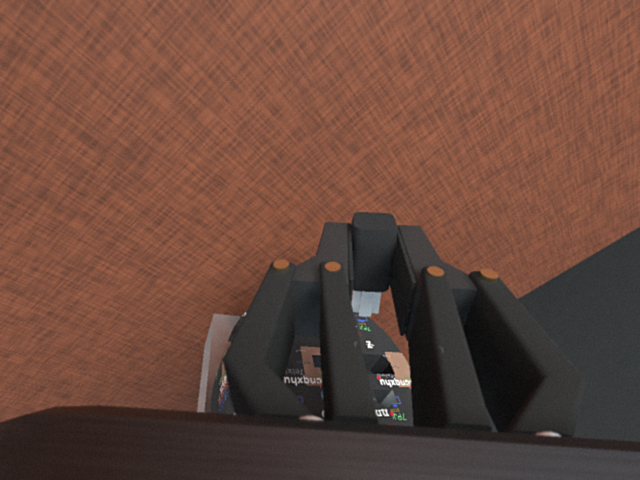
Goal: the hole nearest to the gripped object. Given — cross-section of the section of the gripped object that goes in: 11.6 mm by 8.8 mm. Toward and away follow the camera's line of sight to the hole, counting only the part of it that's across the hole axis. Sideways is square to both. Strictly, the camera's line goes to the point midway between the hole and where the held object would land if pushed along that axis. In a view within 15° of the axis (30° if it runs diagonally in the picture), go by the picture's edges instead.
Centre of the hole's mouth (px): (323, 361)
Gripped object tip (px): (364, 307)
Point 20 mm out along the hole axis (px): (338, 337)
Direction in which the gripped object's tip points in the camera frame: [-0.01, 0.85, 0.52]
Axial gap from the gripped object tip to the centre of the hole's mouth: 47.0 mm
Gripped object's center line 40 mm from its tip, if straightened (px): (410, 235)
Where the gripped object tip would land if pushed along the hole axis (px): (324, 369)
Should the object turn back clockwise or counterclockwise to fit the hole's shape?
counterclockwise
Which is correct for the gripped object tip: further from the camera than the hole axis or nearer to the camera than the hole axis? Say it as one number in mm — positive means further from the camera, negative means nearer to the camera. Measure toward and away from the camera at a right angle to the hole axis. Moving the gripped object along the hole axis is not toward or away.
-4.0
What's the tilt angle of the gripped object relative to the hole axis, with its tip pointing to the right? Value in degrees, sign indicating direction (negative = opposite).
18
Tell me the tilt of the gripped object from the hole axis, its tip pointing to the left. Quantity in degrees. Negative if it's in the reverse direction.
-18
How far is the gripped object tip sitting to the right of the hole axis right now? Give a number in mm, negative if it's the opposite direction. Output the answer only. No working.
2.7
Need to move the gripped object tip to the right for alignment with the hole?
No
